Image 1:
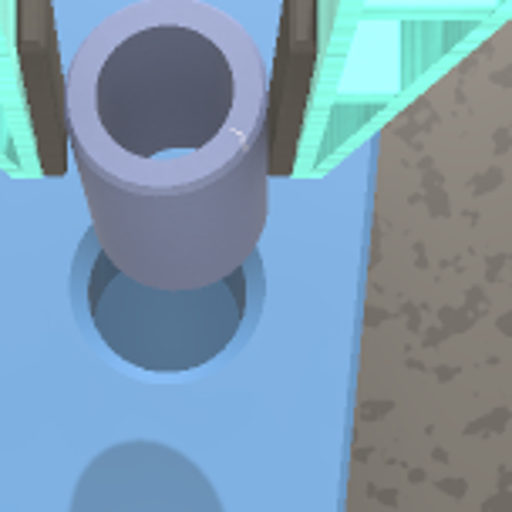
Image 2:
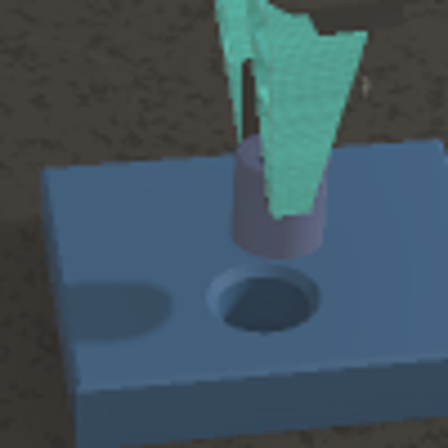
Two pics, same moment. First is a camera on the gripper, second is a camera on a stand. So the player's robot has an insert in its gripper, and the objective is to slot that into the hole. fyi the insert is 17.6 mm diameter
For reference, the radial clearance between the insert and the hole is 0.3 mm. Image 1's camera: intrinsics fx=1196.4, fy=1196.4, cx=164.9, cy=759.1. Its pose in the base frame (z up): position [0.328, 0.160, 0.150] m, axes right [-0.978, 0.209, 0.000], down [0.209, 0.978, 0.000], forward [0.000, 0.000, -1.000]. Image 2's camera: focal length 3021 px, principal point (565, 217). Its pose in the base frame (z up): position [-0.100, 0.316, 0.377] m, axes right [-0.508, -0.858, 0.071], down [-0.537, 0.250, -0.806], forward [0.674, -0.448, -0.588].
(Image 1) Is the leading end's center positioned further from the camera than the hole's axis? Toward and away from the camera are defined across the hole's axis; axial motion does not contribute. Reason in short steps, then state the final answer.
Image 1: leading end at (179, 204), hole at (167, 286)
Image 2: leading end at (276, 235), hole at (263, 297)
Let g be the gap along the axis, d the offset away from image 1's camera, and s the offset to the right in image 1
s ≈ 1.2 mm
In image 1 it looks 7.6 mm out along the axis: 0.37 g + 0.93 d - 0.01 s = 7.6
In image 2 it looks 11.8 mm out along the axis: 0.79 g + 0.14 d - 0.6 s = 11.8
Solving: g = 15.5 mm, d = 2.0 mm
=> Yes
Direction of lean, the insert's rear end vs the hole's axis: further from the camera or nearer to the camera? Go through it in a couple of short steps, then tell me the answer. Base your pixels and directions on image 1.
If it were straight, the insert would be seen about 25° from end-on
It's seen about 29° from end-on
Its rear end leans 29 - 25 = 4° further from the camera, so its leading end points nearer to the camera
=> Further
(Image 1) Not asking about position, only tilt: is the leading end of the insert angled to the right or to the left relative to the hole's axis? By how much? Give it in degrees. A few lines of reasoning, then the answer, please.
Leading end at (179, 204)
10 mm back along its center line: (171, 147)
If it were straight, that would be at (181, 153)
The difference has a component of 9.3 px to the left
At about 10.96 px/mm, that's 9.3 / 10.96 = 0.8 mm
Its rear end leans asin(0.8 / 10) = 5° that way, so its leading end points to the right
=> 5° right
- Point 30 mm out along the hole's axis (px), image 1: (167, 150)
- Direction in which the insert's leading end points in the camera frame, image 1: [0.08, 0.06, 0.99]
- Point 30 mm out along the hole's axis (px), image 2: (265, 171)
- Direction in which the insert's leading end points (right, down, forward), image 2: [-0.10, 0.86, 0.50]
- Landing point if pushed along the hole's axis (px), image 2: (275, 299)
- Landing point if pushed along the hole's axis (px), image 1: (178, 268)
